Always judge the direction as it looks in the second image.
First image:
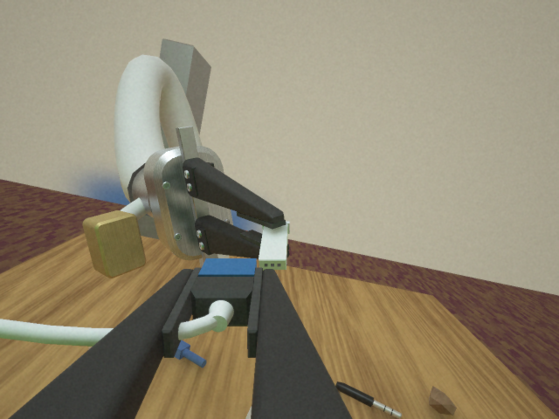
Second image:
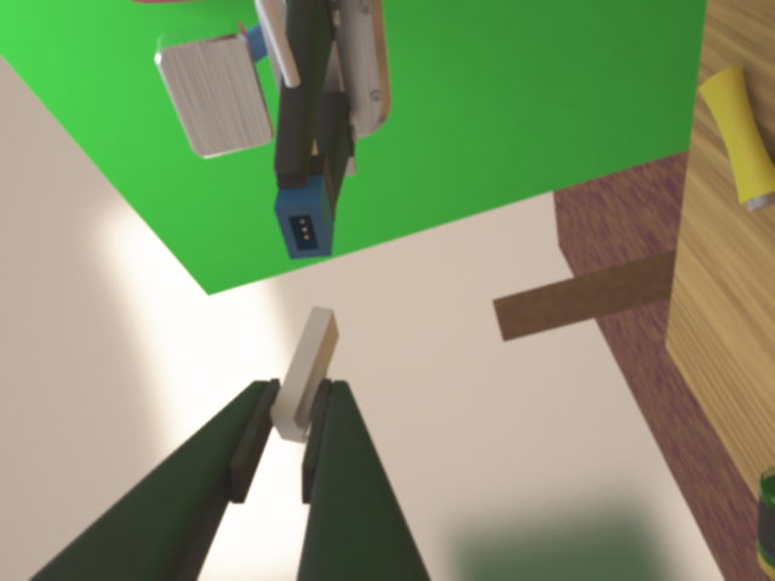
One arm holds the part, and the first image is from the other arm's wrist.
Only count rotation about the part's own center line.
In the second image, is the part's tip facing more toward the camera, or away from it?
Away
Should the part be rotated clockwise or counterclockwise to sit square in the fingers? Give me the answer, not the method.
Clockwise
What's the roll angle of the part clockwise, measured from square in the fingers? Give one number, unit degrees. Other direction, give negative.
-6
